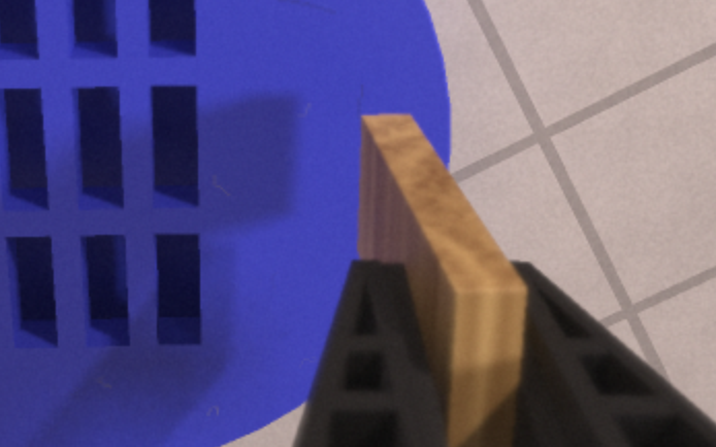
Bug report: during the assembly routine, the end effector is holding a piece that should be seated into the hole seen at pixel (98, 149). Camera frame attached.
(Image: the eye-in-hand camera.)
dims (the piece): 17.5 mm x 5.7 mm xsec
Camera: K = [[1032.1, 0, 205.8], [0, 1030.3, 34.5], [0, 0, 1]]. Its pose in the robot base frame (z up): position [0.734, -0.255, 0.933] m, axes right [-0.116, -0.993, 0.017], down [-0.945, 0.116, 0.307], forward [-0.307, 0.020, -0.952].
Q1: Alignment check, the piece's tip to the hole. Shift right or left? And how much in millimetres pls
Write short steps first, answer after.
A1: Tip at (382, 182), hole at (98, 149)
Gap along the axis ≈ 16.8 mm
Pushed straight in, it lands at (360, 127)
Its miss has a component of 263.2 px right
Scale that way ≈ 7.4 px/mm
Offset = 263.2 / 7.4 = 35.6 mm
Final answer: 35.6 mm left
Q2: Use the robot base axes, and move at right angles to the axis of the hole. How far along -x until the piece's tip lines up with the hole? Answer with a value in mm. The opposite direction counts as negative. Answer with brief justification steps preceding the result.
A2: Move right ≈ -35.6 mm, along [-0.02, -1.00, 0.00]
Move to the far side ≈ -0.4 mm, along [-1.00, 0.02, 0.00]
x: -35.6 × -0.02 + -0.4 × -1.0 = 1.1 mm
Final answer: -1.1
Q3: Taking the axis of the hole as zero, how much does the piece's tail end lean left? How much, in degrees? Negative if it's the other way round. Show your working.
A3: Tip at (382, 182)
30 mm back along its center line: (448, 315)
If it were straight, that would be at (441, 327)
The difference has a component of 7.9 px right
At about 10.92 px/mm, that's 7.9 / 10.92 = 0.7 mm
Its tail end leans asin(0.7 / 30) = 1° that way, so its tip points left
Final answer: -1
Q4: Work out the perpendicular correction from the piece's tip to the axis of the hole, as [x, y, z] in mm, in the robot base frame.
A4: [1.2, 35.6, 0.0]
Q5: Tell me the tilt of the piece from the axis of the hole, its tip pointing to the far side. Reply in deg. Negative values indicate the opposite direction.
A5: 2
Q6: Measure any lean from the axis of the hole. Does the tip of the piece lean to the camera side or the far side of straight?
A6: It leans to the far side, by 2°.
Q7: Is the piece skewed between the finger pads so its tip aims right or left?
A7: left
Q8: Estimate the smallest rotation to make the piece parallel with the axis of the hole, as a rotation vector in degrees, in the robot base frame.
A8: [-1, -2, 0]
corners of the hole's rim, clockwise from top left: (71, 87), (118, 86), (124, 208), (78, 209)
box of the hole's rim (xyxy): [71, 86, 124, 209]
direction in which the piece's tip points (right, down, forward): [-0.04, -0.27, 0.96]
